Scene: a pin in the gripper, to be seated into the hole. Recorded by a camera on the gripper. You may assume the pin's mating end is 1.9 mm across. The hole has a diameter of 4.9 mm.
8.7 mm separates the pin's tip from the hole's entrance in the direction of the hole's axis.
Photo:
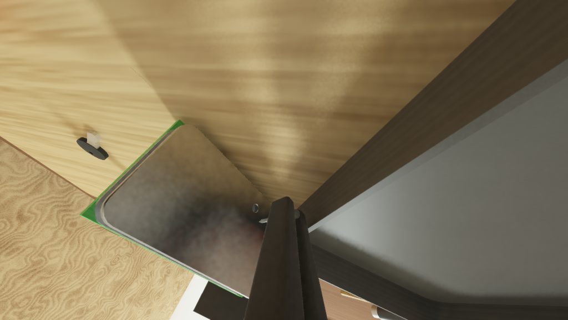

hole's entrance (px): (255, 208)
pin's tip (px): (259, 221)
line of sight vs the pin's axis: 33.8 degrees
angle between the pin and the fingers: 69.7 degrees
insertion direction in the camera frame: [-0.79, 0.14, 0.60]
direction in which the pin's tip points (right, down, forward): [-0.64, 0.33, 0.70]
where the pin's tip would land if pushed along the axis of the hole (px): (248, 221)

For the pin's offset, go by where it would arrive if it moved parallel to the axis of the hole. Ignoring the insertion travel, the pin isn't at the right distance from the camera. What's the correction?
Move it farther from the camera.

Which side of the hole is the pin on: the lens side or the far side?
the lens side

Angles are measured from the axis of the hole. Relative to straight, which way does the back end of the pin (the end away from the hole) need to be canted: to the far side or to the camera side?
Far side

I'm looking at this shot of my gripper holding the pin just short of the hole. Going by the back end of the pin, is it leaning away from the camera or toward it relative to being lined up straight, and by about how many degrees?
Toward the camera, 12.4°

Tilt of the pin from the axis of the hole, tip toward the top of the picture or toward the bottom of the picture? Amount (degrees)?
down, 8.9 degrees
